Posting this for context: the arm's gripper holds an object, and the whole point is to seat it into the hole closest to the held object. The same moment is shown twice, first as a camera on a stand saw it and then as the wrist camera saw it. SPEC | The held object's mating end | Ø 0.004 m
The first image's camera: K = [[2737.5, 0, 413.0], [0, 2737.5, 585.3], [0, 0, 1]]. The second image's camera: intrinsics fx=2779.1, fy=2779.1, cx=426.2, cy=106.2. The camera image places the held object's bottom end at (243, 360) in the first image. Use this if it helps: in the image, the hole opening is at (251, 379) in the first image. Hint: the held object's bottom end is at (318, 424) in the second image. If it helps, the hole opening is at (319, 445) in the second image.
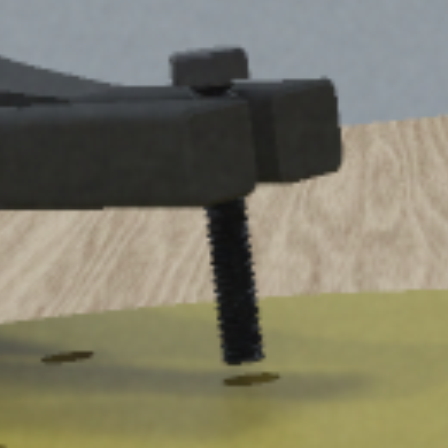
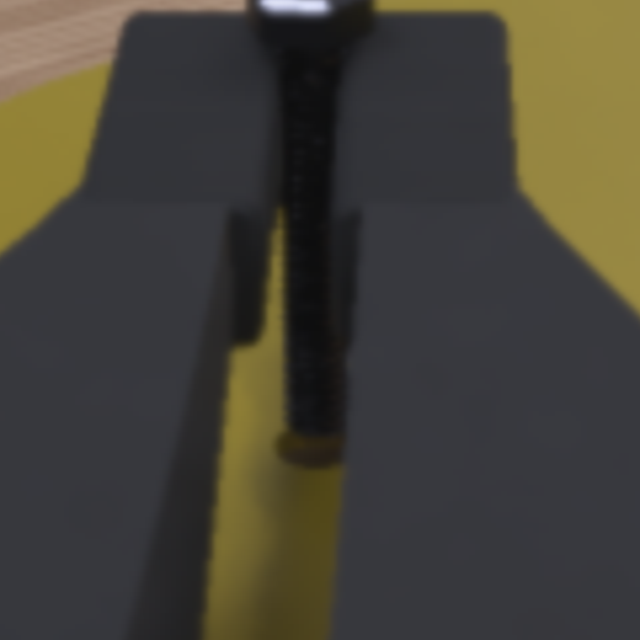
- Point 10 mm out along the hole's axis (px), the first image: (237, 266)
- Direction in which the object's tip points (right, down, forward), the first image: [0.10, 0.96, 0.26]
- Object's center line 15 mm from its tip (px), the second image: (313, 185)
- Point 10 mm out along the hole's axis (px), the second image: (316, 289)
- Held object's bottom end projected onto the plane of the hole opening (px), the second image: (319, 450)
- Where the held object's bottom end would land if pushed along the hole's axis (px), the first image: (245, 379)

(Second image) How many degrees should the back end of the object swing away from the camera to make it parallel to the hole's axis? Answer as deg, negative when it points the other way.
0

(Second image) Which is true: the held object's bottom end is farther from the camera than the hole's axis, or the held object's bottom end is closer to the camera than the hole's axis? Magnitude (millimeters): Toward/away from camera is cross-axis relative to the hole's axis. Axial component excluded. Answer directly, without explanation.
0.6 mm closer
